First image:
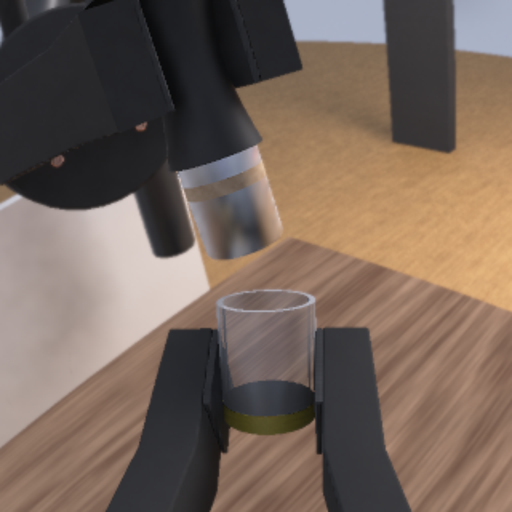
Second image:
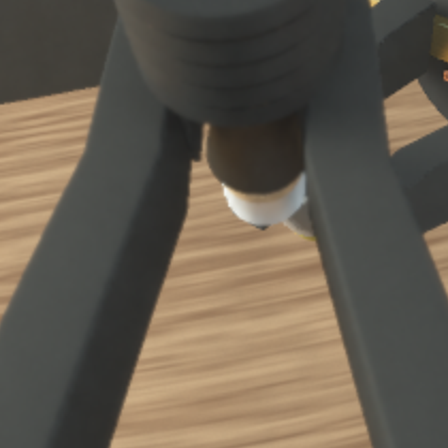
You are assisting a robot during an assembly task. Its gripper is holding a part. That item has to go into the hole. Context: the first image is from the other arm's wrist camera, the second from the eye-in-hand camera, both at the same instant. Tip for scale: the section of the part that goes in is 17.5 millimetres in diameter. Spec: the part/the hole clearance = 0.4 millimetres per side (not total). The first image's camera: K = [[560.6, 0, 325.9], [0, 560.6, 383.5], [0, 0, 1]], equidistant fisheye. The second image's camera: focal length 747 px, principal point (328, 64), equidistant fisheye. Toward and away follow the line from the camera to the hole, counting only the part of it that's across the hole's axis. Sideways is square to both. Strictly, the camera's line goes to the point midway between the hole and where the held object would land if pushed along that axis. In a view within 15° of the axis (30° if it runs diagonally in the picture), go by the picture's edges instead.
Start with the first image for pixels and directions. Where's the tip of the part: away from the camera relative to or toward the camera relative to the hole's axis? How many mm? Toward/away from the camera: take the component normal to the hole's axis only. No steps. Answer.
8.4 mm away

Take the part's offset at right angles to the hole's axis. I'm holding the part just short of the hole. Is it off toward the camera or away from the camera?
It's off away from the camera.

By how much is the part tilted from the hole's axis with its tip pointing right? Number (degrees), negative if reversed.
16.0

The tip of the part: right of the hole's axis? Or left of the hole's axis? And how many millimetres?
3.9 mm left

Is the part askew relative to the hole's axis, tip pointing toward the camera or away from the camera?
Away

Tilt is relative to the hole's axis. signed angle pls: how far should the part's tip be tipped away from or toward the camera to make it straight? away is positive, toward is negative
-10.9°
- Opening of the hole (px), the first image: (265, 300)
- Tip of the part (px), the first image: (245, 243)
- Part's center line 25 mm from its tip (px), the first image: (209, 136)
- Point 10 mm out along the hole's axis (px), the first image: (264, 252)
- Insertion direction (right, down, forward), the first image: [0.00, 0.93, 0.37]
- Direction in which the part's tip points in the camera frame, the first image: [0.25, 0.80, 0.55]
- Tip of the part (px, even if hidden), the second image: (265, 189)
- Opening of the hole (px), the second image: (286, 168)
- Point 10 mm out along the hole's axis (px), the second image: (269, 152)
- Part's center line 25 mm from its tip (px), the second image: (256, 137)
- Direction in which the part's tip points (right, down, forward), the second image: [-0.01, 0.54, 0.84]
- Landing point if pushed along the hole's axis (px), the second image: (284, 205)
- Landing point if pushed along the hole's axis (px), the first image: (247, 292)

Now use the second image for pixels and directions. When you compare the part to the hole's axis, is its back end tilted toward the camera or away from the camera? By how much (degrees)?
12.0 degrees toward

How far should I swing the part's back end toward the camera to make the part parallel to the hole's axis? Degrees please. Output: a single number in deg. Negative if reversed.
-12.0
